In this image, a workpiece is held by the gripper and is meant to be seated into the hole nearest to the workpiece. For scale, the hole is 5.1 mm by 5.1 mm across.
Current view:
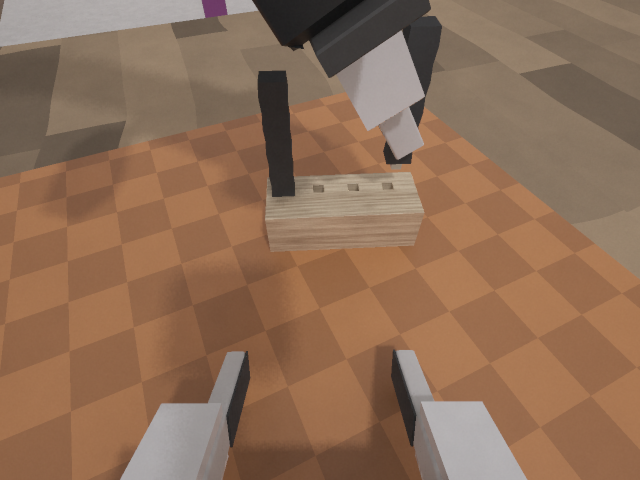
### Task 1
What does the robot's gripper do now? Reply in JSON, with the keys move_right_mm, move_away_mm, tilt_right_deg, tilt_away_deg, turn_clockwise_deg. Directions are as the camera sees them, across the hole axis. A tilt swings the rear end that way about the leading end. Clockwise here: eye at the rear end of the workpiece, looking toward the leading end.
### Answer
{"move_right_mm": -1.7, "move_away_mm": -0.6, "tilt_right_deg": 0, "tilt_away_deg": 0, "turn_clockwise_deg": -1}
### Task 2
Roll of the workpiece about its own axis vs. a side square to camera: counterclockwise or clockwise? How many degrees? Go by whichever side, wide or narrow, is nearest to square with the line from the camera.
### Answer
Hard to tell from this view: somewhere between 3 degrees clockwise and 35 degrees counterclockwise. I'd look again from closer, or from another side.
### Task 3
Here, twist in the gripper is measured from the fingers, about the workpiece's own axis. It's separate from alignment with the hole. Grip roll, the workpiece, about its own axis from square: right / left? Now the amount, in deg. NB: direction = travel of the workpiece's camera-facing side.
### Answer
Hard to tell from this view: probably between 19 degrees left and 19 degrees right. A closer look or another angle would help.
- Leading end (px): (395, 166)
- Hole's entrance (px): (387, 185)
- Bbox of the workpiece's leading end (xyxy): [389, 163, 400, 169]
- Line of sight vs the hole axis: 49 degrees
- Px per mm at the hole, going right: 2.1
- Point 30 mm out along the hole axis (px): (398, 130)
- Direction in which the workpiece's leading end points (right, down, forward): [0.02, 0.64, 0.77]
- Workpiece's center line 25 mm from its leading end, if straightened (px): (405, 116)
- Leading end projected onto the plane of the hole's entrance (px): (391, 185)
